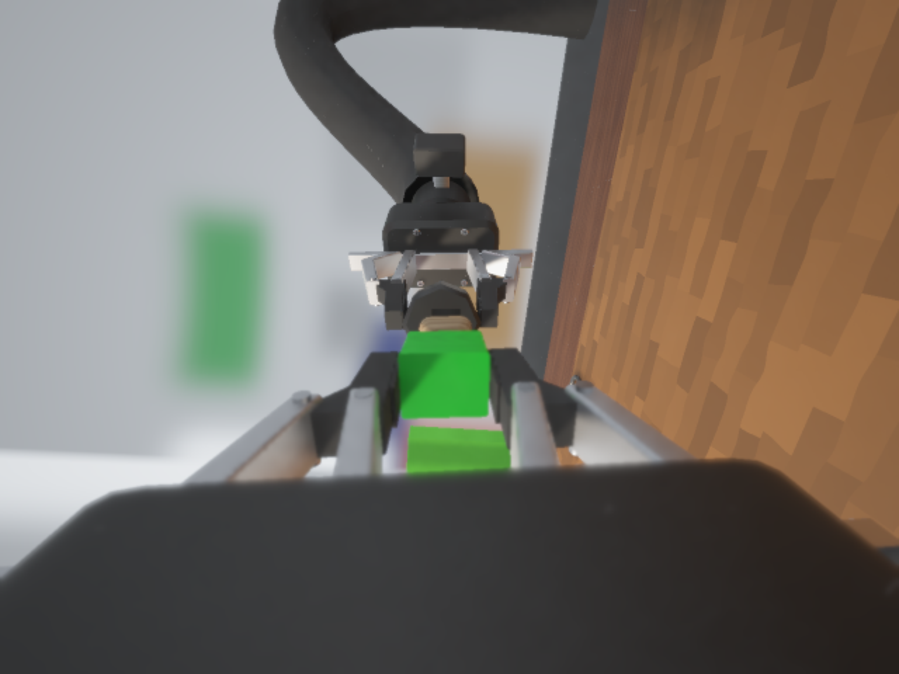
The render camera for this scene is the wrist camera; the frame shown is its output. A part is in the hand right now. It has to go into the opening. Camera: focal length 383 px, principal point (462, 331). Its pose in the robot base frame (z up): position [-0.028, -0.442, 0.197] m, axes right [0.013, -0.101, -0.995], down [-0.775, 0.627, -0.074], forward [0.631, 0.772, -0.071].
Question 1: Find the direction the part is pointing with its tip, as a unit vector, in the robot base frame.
[0.80, 0.60, -0.02]
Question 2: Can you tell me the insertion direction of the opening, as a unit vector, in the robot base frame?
[0.76, 0.65, -0.01]
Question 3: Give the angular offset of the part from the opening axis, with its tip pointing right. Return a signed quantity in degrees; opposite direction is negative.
1
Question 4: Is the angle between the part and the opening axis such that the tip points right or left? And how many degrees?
1° right
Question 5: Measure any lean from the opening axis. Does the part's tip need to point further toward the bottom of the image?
Yes
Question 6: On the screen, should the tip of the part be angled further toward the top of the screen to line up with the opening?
No
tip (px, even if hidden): (446, 331)
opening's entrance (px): (446, 322)
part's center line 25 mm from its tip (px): (445, 345)
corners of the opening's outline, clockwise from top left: (432, 309), (460, 308), (460, 336), (432, 336)
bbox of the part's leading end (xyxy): [431, 316, 461, 345]
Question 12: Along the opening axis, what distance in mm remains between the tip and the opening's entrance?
Hard to tell when looking along the axis: roughly 20 to 42 mm. A look from the side would help.
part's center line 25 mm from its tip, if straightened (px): (446, 341)
